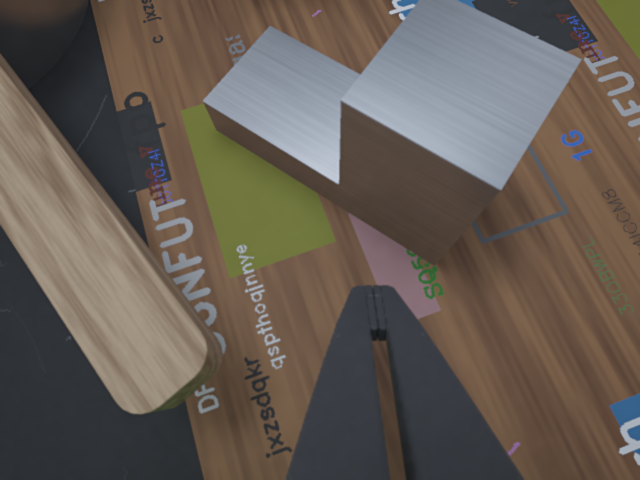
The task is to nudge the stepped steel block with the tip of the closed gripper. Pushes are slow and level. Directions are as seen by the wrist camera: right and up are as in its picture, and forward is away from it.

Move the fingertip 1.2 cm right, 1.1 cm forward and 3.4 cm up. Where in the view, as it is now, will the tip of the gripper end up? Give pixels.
(408, 163)

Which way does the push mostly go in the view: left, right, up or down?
up

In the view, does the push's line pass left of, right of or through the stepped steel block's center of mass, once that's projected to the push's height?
Right of it

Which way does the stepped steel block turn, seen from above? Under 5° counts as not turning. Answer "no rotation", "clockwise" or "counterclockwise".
counterclockwise
